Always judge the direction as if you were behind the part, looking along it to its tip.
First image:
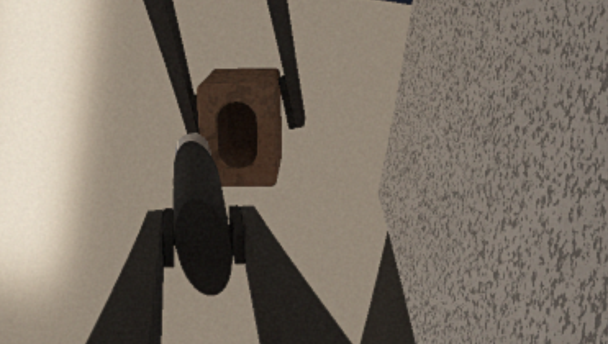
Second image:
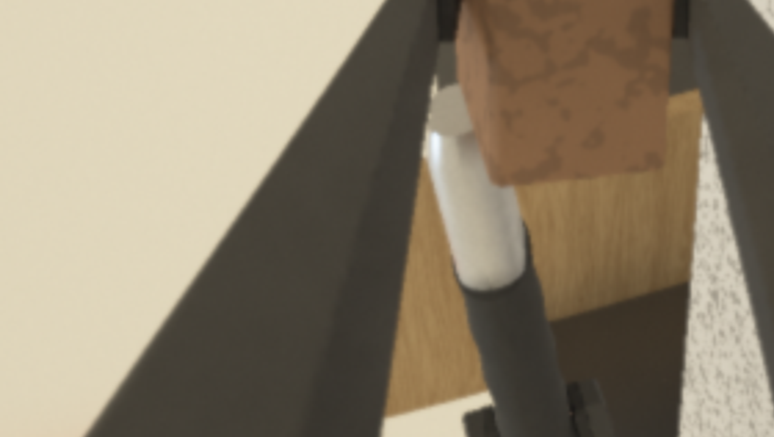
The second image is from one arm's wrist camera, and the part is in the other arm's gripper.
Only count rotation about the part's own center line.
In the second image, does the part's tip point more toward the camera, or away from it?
Toward
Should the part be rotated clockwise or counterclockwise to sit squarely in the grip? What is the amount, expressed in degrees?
9.6 deg clockwise
